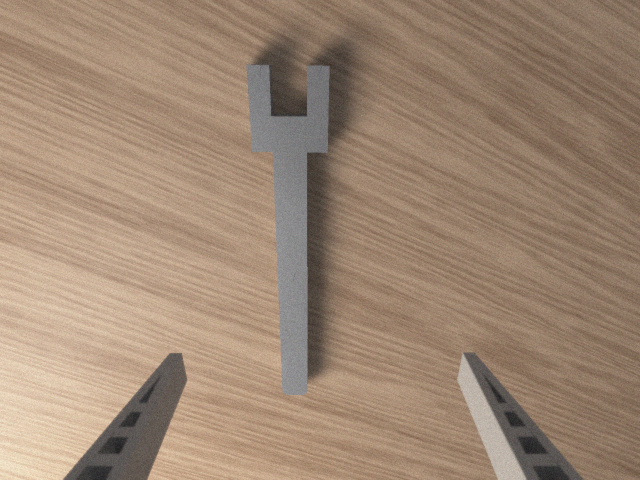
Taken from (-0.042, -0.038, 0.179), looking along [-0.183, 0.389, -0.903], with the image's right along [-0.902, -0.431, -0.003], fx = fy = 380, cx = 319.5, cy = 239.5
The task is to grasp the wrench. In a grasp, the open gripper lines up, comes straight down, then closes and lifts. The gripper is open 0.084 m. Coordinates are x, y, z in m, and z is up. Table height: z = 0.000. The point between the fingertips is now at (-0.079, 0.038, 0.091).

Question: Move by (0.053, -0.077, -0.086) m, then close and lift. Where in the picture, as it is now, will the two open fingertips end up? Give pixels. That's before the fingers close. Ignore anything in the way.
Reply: (182, 38) and (389, 37)

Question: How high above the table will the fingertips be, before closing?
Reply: 0.006 m

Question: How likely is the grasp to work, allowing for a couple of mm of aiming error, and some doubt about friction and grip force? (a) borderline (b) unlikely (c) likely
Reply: b
